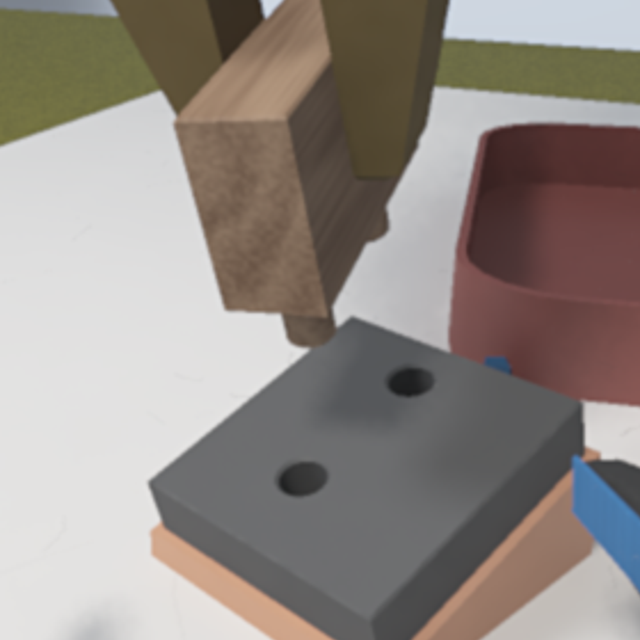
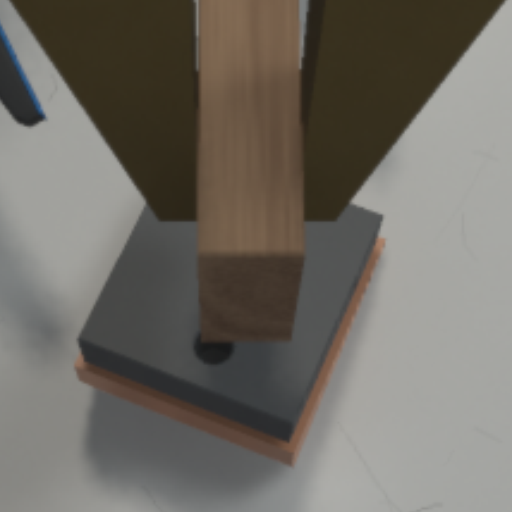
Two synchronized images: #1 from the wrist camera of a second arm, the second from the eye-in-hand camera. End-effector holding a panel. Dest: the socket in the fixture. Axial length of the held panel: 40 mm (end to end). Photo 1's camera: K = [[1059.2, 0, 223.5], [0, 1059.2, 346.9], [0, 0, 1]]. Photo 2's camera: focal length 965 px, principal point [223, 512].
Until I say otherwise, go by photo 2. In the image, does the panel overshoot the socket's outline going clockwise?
No.
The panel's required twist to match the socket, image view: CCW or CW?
CW
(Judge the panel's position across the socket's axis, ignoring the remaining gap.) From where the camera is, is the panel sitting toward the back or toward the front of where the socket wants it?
front
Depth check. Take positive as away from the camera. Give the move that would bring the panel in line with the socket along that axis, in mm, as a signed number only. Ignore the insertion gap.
+5
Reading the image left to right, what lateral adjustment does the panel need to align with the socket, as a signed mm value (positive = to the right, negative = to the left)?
-1 mm
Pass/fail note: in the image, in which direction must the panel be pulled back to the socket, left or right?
Left
